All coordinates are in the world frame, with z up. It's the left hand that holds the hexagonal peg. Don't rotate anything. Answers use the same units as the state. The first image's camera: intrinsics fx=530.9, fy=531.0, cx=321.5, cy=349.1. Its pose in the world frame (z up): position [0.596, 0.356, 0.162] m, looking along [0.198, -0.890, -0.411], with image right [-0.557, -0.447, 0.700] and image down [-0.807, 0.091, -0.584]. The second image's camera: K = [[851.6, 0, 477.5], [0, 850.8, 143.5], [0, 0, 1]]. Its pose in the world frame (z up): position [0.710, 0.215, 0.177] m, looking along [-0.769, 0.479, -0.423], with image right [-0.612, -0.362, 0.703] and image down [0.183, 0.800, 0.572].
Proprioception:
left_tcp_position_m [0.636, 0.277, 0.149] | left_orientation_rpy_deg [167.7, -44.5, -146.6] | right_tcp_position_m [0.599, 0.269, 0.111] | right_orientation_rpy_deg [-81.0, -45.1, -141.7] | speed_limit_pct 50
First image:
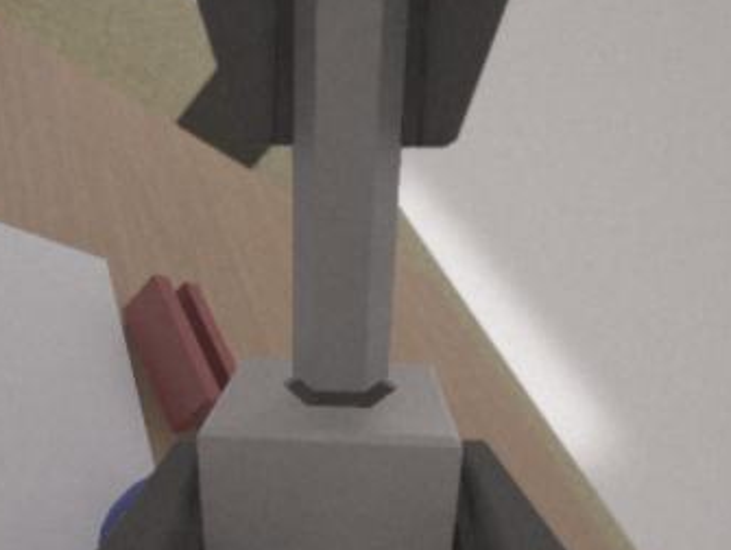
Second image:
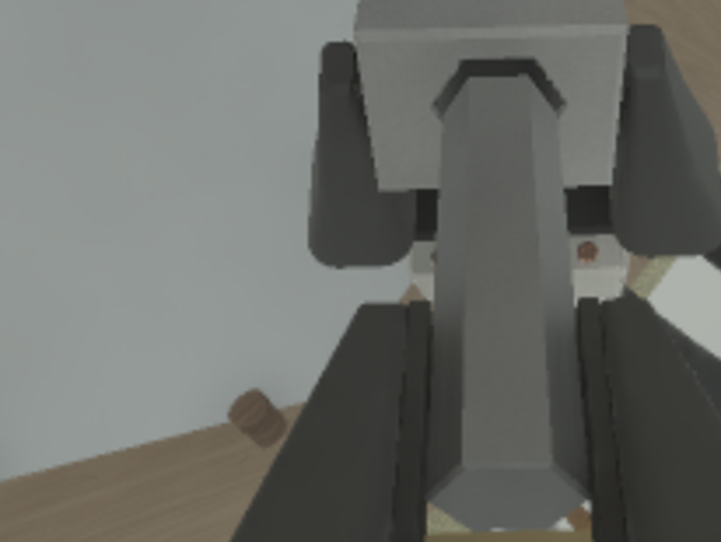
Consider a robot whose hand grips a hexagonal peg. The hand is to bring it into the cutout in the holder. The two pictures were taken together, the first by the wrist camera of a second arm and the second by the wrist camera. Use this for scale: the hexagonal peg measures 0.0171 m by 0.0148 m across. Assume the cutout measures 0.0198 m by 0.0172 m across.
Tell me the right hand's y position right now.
0.269 m

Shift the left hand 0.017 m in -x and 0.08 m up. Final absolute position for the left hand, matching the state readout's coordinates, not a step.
[0.619, 0.277, 0.229]

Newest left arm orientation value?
[167.7, -44.5, -146.6]
